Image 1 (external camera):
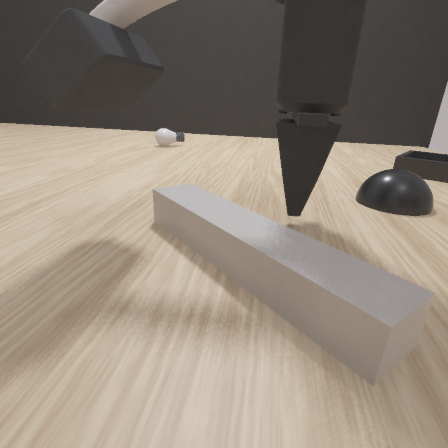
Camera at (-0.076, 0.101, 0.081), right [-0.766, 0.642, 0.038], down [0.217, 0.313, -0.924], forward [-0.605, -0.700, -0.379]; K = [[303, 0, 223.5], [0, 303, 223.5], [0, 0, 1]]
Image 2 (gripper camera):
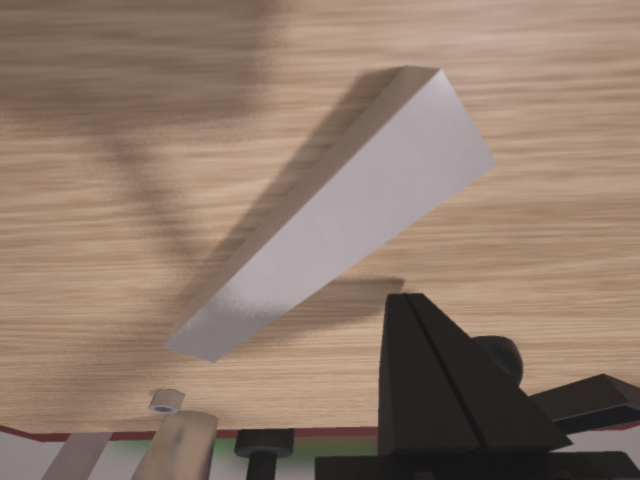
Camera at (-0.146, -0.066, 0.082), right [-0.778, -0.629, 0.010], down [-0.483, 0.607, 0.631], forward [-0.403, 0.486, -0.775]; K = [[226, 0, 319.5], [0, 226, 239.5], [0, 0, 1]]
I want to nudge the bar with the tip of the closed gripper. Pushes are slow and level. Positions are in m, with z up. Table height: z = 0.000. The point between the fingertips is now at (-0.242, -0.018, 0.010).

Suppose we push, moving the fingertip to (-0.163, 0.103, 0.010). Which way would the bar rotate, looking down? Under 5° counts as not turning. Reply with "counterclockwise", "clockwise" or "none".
clockwise

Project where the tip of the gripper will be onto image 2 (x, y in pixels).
(172, 341)

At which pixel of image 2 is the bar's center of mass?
(277, 265)

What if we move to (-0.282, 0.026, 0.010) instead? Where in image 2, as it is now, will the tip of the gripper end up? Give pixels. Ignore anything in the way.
(388, 350)

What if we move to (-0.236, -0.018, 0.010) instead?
(395, 292)
